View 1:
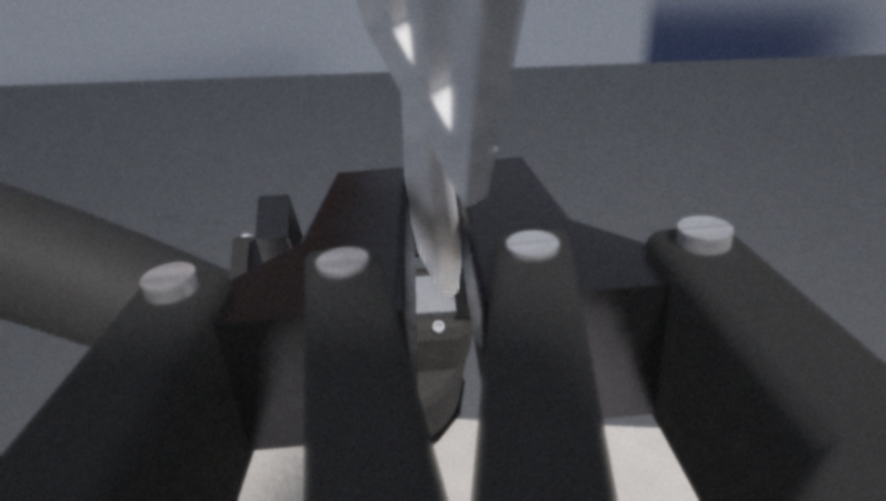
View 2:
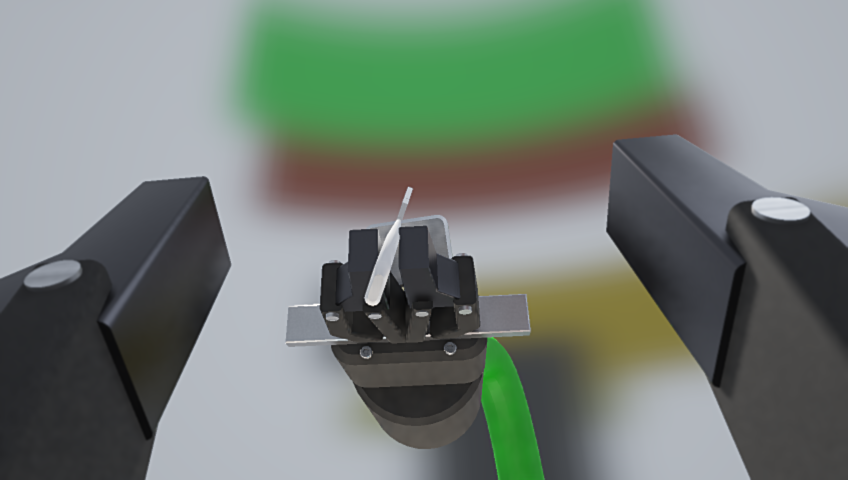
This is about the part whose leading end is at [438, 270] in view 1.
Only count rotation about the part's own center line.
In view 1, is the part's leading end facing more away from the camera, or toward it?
Away

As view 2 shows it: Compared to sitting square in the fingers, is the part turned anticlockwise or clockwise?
Clockwise

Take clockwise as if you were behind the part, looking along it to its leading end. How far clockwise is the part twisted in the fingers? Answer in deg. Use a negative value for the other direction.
-22.5
